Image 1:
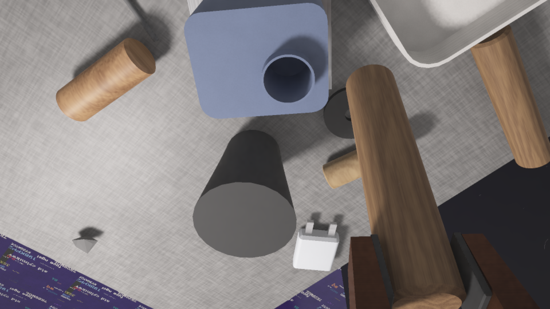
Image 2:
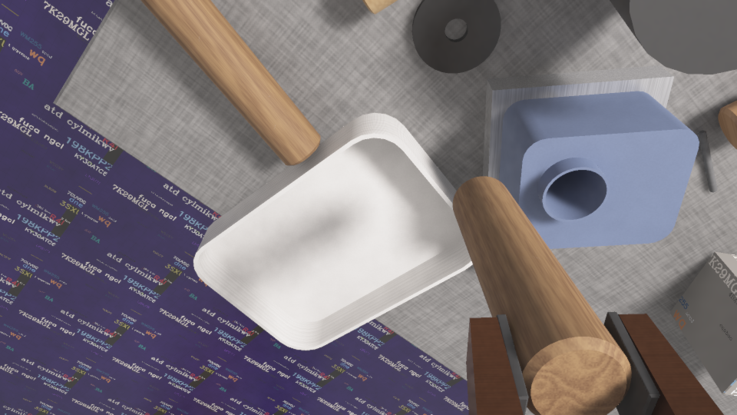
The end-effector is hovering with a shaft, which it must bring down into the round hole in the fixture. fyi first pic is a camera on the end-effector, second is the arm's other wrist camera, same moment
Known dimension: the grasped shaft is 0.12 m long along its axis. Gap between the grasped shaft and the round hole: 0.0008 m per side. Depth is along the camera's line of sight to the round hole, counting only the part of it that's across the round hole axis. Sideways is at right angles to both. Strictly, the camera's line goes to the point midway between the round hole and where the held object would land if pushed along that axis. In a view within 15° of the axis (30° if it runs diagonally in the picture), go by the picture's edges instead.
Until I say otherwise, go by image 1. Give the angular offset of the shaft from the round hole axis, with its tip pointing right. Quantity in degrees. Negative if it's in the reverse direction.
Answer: 4
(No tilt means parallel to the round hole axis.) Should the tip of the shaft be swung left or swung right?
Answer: It should be swung left.
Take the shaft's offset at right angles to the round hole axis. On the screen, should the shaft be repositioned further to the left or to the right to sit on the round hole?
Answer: It should be repositioned further to the left.
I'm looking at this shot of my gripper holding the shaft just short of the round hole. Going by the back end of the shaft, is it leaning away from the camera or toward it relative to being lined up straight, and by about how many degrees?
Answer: Away from the camera, 12°
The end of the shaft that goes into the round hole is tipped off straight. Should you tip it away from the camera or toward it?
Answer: away
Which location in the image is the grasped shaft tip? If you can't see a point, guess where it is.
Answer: (369, 82)
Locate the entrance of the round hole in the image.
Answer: (288, 80)
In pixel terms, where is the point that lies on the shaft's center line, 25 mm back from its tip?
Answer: (377, 112)
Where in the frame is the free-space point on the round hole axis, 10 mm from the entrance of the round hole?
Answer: (288, 88)
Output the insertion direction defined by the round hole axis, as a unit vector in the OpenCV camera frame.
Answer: [0.02, -0.56, 0.83]
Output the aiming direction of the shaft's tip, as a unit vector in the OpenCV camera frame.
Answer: [0.02, -0.73, 0.68]
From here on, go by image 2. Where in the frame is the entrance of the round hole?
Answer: (575, 195)
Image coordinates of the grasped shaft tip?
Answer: (480, 201)
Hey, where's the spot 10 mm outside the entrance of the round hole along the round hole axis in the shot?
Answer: (583, 207)
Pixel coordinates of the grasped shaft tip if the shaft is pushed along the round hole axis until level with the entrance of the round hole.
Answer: (478, 196)
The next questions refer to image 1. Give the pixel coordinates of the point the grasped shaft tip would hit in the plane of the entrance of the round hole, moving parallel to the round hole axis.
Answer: (367, 79)
